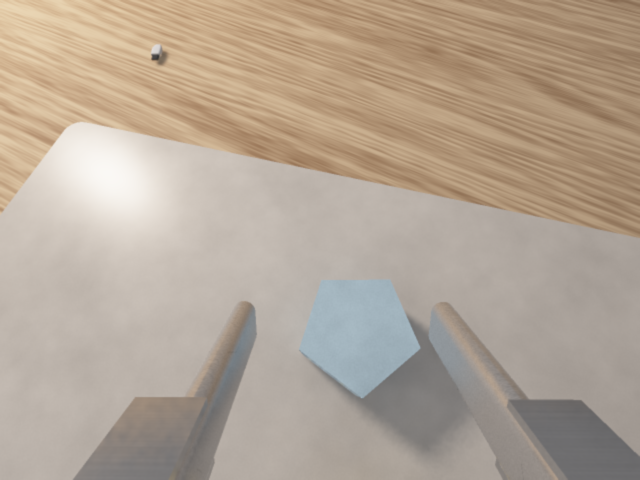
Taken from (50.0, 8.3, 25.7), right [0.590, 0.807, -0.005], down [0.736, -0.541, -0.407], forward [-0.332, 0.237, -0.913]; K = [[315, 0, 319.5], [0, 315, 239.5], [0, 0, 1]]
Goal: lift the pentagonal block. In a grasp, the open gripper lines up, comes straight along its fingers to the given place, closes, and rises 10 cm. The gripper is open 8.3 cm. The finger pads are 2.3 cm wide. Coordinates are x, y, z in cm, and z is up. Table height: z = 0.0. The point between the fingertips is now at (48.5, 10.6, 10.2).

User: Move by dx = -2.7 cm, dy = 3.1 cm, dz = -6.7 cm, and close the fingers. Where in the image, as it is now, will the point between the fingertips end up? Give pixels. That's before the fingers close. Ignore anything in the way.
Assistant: (347, 281)

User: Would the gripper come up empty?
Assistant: No
